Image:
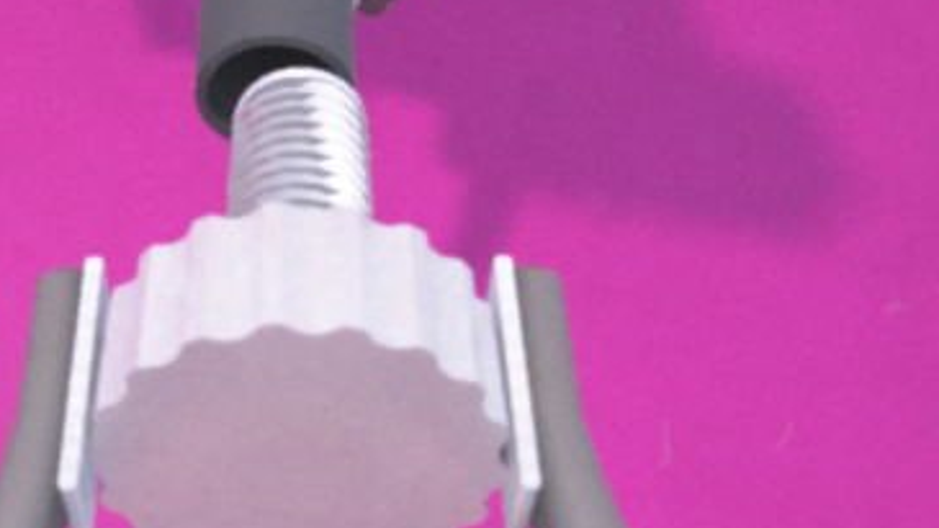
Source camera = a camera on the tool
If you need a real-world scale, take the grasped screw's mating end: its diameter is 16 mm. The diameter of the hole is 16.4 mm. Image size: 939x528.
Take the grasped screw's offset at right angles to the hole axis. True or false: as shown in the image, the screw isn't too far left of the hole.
True
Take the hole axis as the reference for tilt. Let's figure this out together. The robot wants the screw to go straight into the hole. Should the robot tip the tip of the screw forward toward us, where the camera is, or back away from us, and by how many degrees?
Forward toward us, 8 degrees.
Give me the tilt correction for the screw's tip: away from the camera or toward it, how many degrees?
Toward the camera, 8°
